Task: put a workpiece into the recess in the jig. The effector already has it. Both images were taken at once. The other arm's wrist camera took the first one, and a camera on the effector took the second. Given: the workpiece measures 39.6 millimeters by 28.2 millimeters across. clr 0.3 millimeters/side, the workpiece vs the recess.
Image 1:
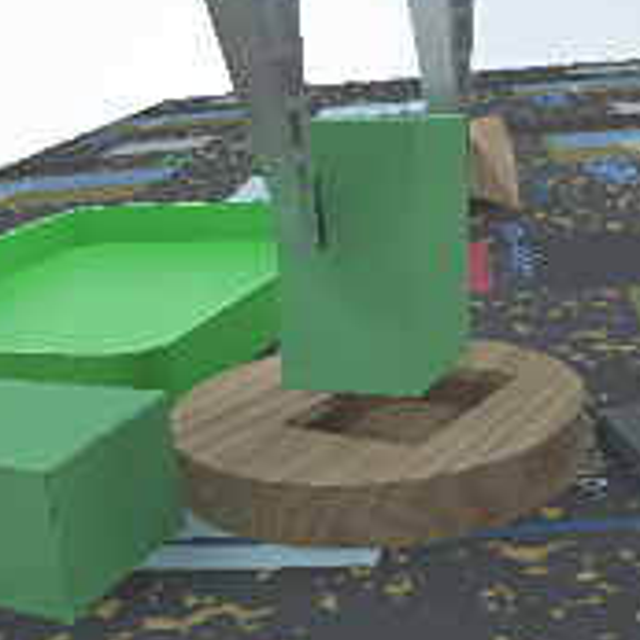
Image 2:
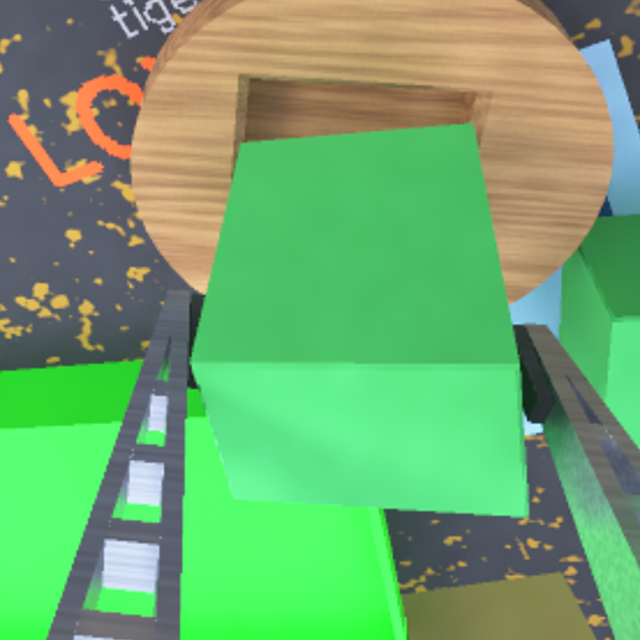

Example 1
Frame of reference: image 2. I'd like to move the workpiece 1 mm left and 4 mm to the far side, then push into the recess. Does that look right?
No. That move goes the wrong way. Tilt the workpiece's tail end 6° right, pivoting on its leading end. Turn it 15° clockwise, as seen from its tail end. Shift the workpiece 1 mm left and 4 mm to the near side. Then slide it straight in.

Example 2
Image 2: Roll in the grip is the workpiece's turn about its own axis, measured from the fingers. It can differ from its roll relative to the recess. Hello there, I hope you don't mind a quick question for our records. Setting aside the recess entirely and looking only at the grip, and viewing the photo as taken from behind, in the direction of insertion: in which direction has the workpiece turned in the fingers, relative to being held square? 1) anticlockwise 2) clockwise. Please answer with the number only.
1

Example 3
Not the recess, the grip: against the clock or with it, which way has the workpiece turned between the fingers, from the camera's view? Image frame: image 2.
against
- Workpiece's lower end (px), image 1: (380, 371)
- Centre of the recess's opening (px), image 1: (404, 399)
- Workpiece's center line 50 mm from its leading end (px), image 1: (374, 132)
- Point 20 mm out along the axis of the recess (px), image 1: (397, 308)
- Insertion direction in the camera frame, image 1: [0.10, 0.97, 0.20]
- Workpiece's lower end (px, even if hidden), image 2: (362, 195)
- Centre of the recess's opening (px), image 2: (351, 156)
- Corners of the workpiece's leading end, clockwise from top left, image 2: (245, 143), (469, 124), (479, 247), (271, 255)
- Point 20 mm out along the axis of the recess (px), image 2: (362, 226)
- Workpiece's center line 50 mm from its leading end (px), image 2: (359, 423)
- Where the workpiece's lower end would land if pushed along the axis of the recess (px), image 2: (358, 174)
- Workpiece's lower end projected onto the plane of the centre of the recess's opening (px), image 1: (383, 399)
